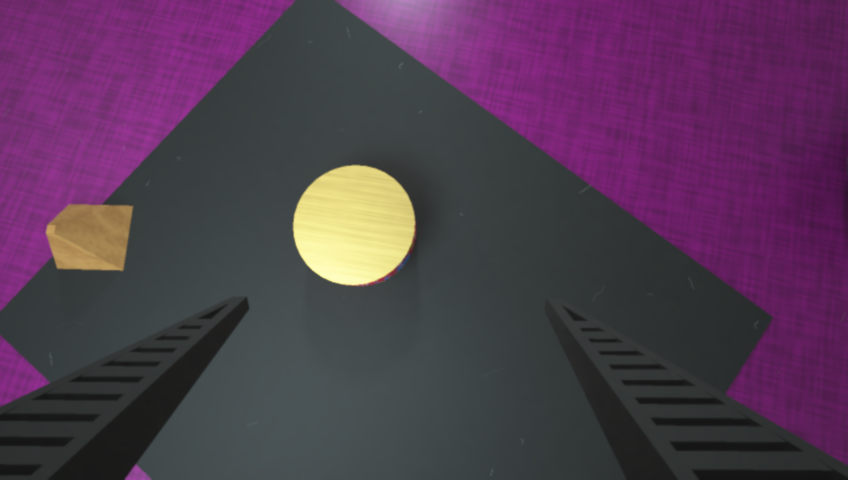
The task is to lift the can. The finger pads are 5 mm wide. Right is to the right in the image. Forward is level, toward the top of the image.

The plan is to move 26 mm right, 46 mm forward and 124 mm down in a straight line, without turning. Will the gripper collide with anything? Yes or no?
Yes
